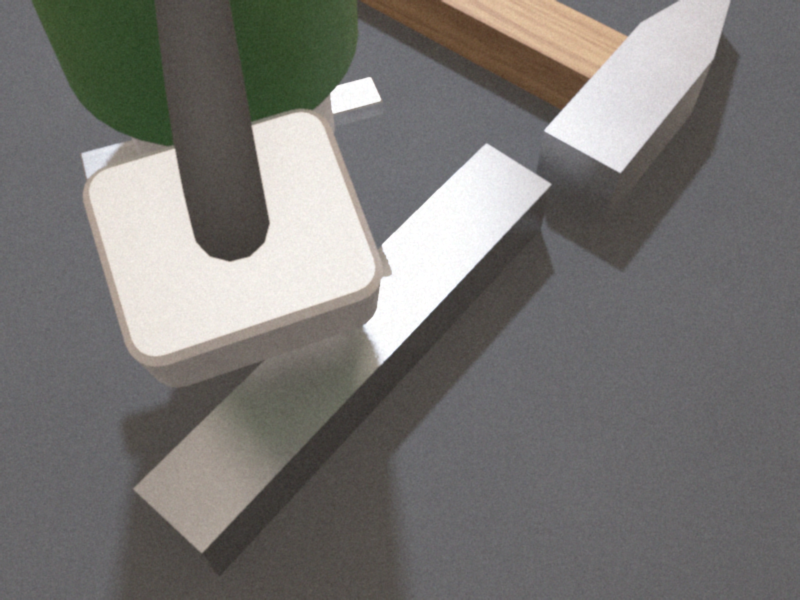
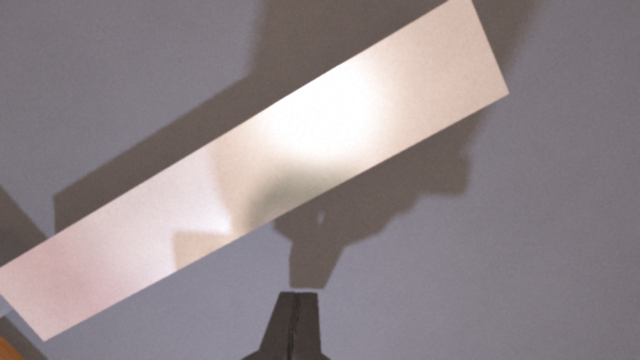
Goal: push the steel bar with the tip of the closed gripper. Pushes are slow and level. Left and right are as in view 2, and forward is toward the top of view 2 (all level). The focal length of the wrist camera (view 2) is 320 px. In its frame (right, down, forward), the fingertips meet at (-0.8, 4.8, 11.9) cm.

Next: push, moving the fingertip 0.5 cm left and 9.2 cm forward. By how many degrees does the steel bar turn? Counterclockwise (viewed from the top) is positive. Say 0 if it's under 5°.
30

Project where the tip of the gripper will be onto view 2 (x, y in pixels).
(277, 44)

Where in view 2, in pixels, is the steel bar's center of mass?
(234, 182)

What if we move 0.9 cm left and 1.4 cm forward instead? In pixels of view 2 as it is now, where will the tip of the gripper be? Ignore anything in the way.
(271, 274)
